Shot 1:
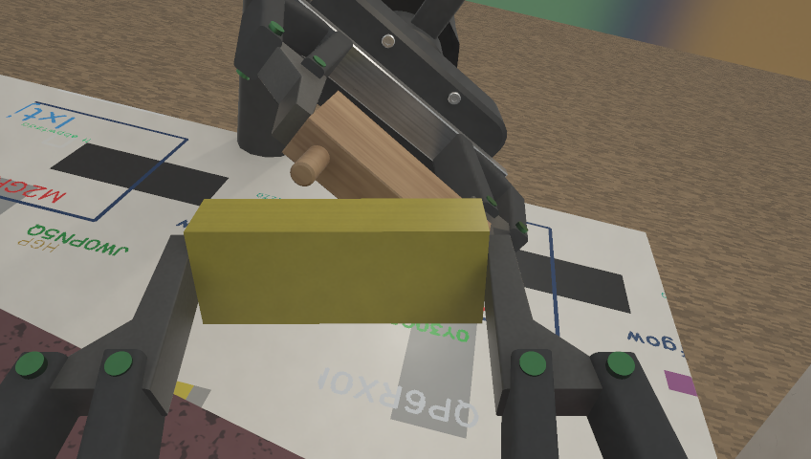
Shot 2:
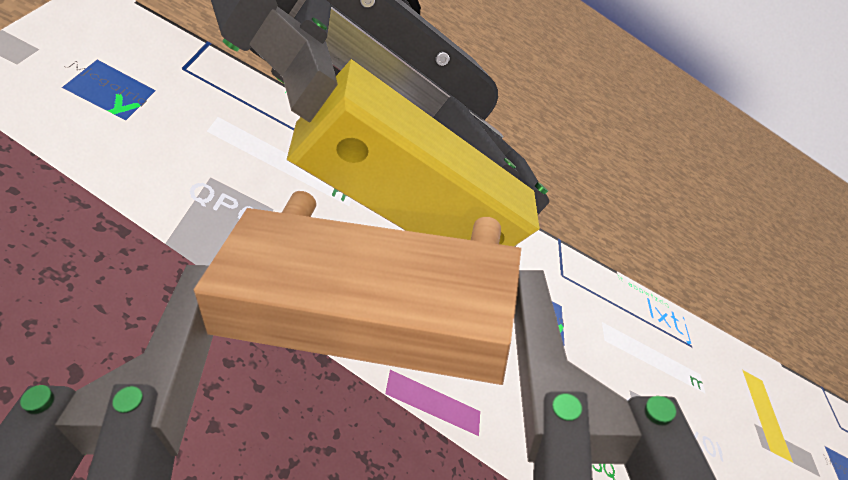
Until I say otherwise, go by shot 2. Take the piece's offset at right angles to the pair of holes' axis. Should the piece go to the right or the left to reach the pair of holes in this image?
The right
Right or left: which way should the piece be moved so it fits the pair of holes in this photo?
right
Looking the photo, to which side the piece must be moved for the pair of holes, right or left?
Right
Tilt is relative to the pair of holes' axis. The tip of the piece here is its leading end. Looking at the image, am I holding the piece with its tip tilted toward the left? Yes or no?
No
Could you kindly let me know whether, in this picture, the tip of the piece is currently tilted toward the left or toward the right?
The tip is tilted toward the right.
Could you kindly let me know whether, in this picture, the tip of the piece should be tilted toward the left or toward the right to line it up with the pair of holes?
The tip should be tilted toward the left.
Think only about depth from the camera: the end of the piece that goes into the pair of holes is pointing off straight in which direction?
Away from the camera
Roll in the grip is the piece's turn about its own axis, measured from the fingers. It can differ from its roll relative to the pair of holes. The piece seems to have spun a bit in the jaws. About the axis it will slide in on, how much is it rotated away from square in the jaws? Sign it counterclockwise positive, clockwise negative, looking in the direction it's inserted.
-2°
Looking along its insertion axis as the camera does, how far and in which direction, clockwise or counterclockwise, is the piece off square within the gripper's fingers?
It's 2° clockwise off square in the fingers.
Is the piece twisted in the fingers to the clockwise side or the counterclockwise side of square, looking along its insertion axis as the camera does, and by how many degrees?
the clockwise side, 2 degrees
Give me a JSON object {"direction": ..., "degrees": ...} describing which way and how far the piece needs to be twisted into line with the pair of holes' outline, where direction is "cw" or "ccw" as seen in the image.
{"direction": "cw", "degrees": 40}
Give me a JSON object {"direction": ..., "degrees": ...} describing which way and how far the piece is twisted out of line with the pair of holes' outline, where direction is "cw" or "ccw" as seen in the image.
{"direction": "ccw", "degrees": 40}
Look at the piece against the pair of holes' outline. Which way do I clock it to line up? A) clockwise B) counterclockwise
A
